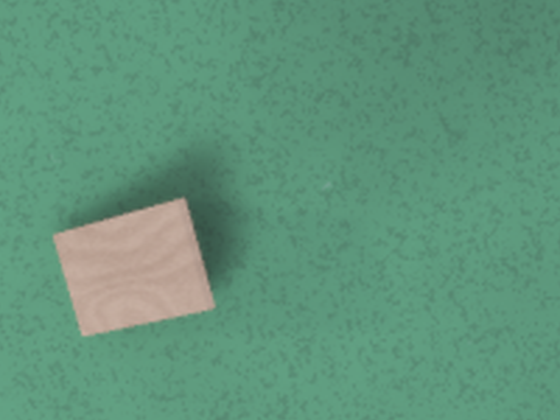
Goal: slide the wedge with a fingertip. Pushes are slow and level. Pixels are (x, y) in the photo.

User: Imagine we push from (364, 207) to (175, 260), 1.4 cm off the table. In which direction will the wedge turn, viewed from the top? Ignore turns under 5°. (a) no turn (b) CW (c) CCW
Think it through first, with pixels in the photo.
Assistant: In the photo, it goes mostly left.
The center of mass is at (148, 264).
The push's line passes through the center of mass.
Pushing left, through the center of mass, slides it with almost no turn.
Answer: a
